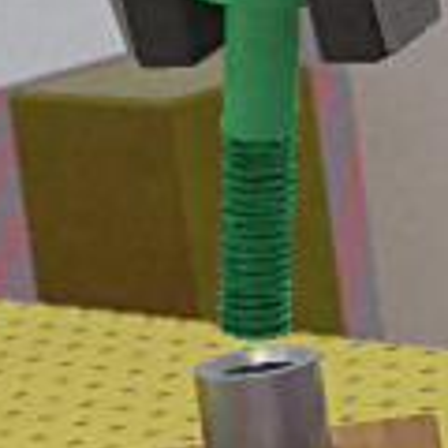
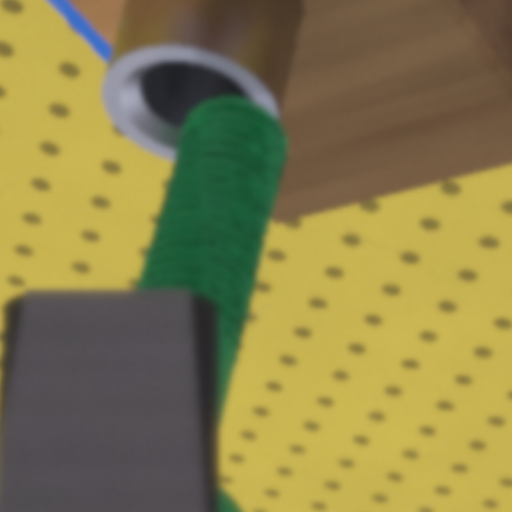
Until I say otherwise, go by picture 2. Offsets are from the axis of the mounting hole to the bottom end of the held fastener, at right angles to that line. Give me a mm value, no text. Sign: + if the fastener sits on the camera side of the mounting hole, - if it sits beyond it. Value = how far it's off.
4.2
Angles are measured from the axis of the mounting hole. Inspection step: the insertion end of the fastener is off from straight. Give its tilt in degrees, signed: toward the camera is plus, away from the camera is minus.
-11°
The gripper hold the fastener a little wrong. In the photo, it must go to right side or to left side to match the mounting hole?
Left side
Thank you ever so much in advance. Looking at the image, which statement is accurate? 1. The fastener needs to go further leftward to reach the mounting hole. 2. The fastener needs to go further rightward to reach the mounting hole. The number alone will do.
1
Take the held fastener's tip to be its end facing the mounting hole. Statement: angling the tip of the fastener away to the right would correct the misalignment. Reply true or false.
false
